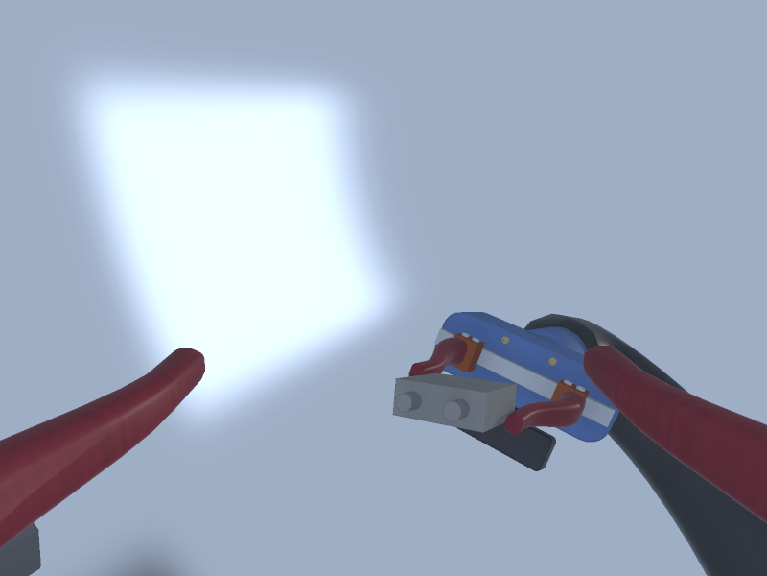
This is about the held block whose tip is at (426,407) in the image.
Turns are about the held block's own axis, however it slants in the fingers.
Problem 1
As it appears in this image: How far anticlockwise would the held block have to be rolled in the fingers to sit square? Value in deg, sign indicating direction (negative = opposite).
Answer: -19
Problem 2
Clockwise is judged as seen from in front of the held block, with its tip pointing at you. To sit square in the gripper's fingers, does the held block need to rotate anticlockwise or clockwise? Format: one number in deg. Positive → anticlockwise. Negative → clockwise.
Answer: -19
